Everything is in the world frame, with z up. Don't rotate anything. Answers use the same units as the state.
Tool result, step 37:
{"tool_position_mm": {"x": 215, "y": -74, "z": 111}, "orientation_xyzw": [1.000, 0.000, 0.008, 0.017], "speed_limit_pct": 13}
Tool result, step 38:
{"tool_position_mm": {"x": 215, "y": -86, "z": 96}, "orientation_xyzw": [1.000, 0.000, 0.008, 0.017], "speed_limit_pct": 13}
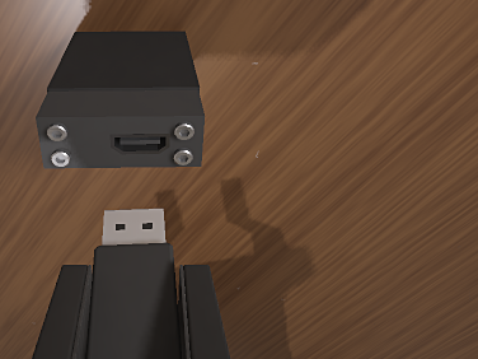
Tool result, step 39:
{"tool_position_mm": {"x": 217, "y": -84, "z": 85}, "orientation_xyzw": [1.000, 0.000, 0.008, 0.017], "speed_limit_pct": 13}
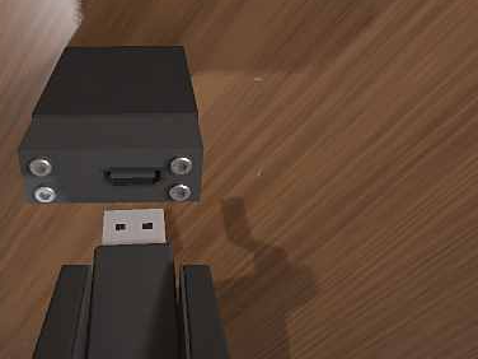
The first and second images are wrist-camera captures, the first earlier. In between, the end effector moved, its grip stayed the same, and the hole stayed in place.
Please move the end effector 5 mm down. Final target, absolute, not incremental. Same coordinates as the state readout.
{"x": 217, "y": -84, "z": 80}
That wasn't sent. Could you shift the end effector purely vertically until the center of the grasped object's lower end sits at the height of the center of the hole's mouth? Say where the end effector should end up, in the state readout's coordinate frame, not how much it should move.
{"x": 217, "y": -84, "z": 78}
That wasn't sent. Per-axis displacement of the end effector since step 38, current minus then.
{"x": 2, "y": 2, "z": -11}
